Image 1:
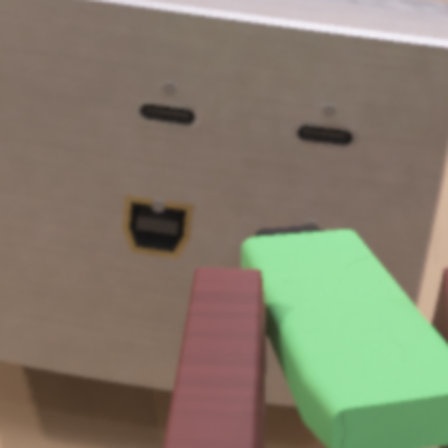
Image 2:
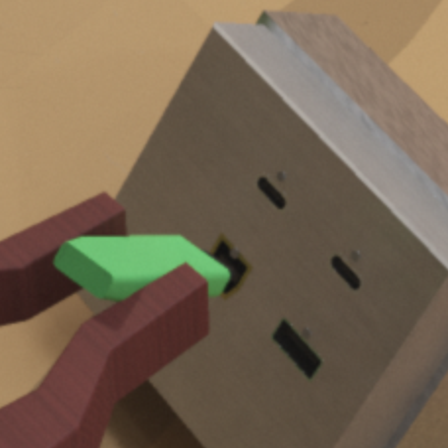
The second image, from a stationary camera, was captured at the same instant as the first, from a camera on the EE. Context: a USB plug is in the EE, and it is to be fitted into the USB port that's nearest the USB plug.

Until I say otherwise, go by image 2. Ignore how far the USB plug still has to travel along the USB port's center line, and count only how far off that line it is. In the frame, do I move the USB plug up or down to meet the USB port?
down
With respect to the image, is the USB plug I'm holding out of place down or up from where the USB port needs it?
up
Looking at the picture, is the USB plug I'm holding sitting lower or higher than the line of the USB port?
higher
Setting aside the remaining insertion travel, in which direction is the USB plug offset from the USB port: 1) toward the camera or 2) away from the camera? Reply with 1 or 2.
2
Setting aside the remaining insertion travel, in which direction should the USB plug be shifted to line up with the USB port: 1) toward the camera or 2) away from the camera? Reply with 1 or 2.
1
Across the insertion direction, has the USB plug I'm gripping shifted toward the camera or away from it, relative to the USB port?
It has shifted away from the camera.
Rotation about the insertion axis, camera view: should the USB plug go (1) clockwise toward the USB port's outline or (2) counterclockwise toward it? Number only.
1
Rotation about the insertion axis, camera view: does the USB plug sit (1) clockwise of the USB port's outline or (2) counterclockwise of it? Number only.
2
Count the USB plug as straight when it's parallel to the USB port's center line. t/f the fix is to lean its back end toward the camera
false
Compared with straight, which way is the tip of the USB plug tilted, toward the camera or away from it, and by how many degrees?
Away from the camera, 15°
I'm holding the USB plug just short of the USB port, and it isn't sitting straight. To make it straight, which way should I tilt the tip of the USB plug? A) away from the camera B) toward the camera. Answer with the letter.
B
